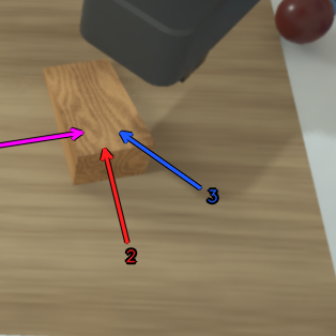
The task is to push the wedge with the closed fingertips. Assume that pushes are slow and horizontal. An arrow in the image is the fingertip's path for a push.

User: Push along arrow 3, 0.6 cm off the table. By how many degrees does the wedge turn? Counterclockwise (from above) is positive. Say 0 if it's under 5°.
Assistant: 0
